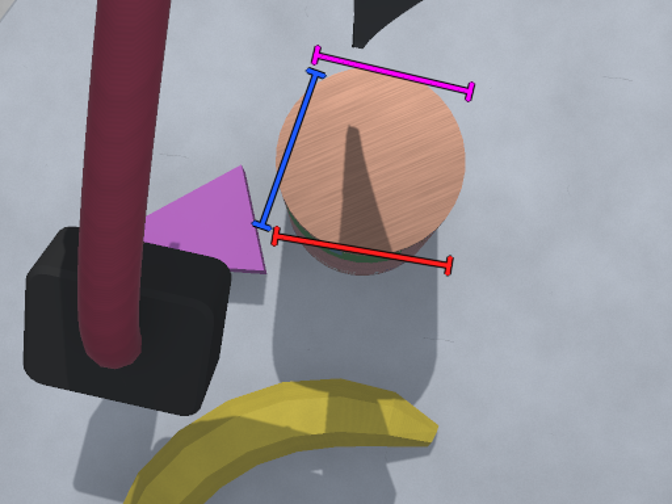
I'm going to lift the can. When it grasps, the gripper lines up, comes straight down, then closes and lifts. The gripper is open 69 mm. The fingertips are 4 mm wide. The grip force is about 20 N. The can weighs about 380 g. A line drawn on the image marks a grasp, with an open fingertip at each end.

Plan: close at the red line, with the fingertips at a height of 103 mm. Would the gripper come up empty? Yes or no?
Yes
